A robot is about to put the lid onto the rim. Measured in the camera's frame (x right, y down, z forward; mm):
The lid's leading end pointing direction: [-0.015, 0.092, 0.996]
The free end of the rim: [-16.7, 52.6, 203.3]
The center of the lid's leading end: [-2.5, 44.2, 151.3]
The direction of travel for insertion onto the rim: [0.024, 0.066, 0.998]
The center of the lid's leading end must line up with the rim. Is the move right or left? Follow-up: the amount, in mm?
15.5 mm left
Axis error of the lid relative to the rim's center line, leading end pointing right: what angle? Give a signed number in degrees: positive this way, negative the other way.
-2
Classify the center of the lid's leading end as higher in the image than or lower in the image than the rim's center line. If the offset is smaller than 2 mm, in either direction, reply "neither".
higher
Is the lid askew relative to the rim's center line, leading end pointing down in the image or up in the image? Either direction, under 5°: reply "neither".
neither
